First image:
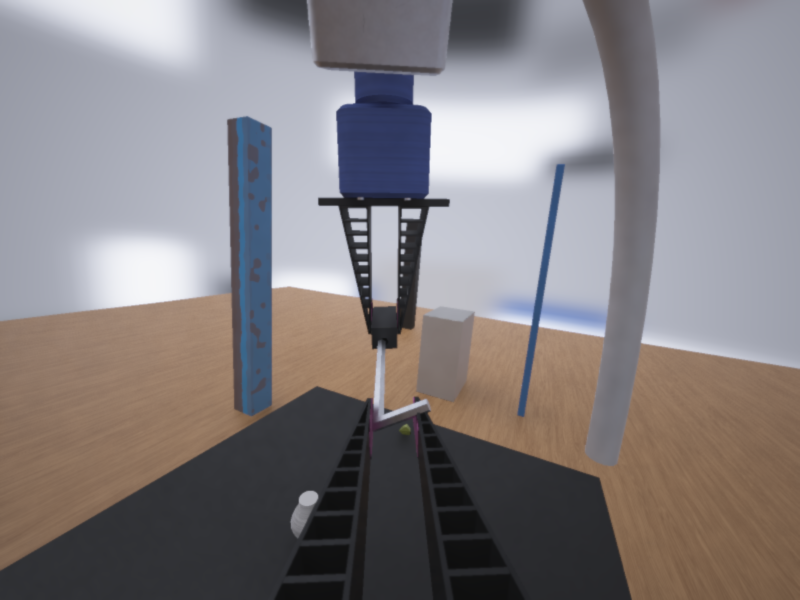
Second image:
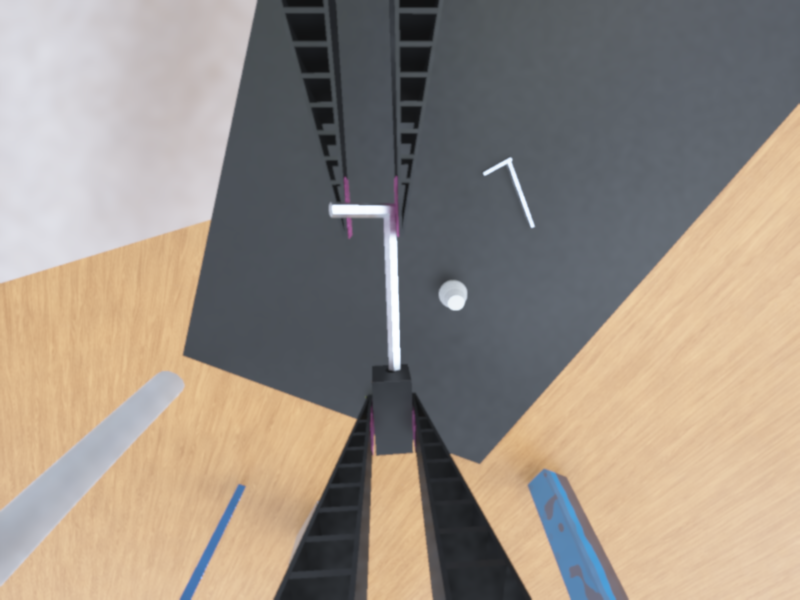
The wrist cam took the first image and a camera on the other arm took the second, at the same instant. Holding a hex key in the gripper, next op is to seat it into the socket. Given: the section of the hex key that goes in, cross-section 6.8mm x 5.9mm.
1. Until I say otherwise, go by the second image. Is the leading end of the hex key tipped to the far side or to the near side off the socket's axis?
Near side
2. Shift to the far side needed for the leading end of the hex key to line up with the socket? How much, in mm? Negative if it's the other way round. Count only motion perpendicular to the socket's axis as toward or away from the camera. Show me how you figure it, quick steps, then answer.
The second image: leading end at (394, 368), socket at (390, 370)
The first image: leading end at (381, 342), socket at (384, 341)
Let g be the gap along the axis, d the offset away from the second image's camera, and s the offset to the right in the second image
s ≈ 2.1 mm
In the second image it looks 0.8 mm out along the axis: 0.89 g + 0.46 d = 0.8
In the first image it looks 0.9 mm out along the axis: 0.48 g + 0.88 d + 0.01 s = 0.9
Solving: g = 0.5 mm, d = 0.7 mm
Answer: -0.7
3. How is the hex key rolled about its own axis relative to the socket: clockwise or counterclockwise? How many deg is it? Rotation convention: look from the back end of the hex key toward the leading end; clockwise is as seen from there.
Can't tell exactly from this view: probably between 11° counterclockwise and 43° counterclockwise. I'd look again from closer, or from another side.
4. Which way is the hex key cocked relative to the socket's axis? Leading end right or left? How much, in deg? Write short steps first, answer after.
Leading end at (394, 368)
50 mm back along its center line: (391, 279)
If it were straight, that would be at (391, 280)
The difference has a component of 0.5 px right
At about 1.93 px/mm, that's 0.5 / 1.93 = 0.3 mm
Its back end leans asin(0.3 / 50) = 0° that way
Answer: 0°
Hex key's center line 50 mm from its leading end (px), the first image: (379, 382)
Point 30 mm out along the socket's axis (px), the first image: (383, 362)
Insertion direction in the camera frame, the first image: [-0.03, -0.35, 0.93]
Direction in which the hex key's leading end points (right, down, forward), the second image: [0.03, 0.98, 0.21]
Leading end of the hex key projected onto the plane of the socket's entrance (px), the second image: (394, 369)
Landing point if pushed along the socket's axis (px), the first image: (381, 342)
